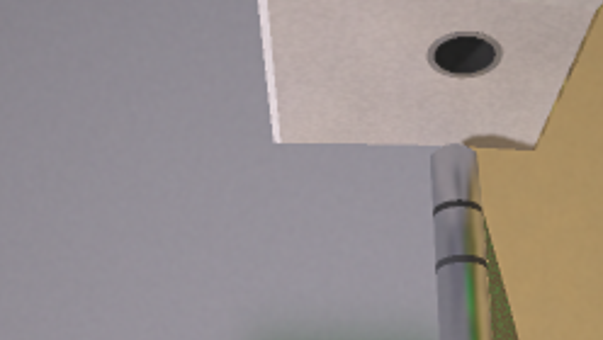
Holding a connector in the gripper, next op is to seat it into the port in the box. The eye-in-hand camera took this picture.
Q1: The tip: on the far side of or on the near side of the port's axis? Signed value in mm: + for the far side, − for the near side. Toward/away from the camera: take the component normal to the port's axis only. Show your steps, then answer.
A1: Tip at (453,152), port at (464,55)
Gap along the axis ≈ 2.3 mm
Pushed straight in, it lands at (452,138)
Its miss has a component of 81.8 px to the far side
Scale that way ≈ 4.71 px/mm
Offset = 81.8 / 4.71 = 17.4 mm
Final answer: 17.4

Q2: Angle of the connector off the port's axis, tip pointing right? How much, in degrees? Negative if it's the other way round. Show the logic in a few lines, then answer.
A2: Tip at (453,152)
20 mm back along its center line: (462,291)
If it were straight, that would be at (462,291)
The difference has a component of 0.0 px left
At about 8.23 px/mm, that's 0.0 / 8.23 = 0.0 mm
Its tail end leans asin(0.0 / 20) = 0° that way
Final answer: 0

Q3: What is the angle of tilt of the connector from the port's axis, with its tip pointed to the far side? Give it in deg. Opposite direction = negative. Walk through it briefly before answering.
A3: If it were straight, the connector would be seen about 58° from end-on
It's seen about 58° from end-on
Its tail end leans 58 - 58 = 0°
Final answer: 0

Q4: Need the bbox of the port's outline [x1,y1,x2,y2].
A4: [433, 35, 495, 73]

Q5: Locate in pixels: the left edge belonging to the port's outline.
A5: (433,57)
